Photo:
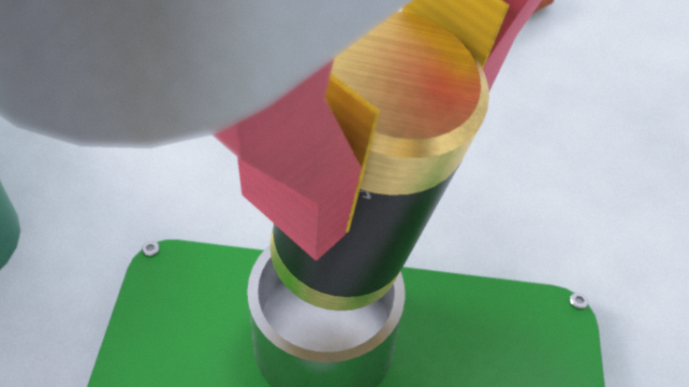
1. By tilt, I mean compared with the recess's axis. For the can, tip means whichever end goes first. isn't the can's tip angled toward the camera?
no
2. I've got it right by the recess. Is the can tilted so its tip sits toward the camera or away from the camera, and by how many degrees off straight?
Tip away from the camera, 5.8°
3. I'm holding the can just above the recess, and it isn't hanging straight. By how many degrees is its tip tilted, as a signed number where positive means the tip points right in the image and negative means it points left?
-7.7°
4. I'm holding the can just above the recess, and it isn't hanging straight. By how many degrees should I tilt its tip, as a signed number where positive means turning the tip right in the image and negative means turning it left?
7.7°
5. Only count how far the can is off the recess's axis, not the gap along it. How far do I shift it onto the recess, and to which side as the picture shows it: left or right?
1.5 mm to the left
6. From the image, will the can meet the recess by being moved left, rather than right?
Yes
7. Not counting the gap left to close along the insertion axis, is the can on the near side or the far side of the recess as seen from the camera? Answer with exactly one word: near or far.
near
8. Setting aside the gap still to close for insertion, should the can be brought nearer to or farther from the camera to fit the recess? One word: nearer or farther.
farther
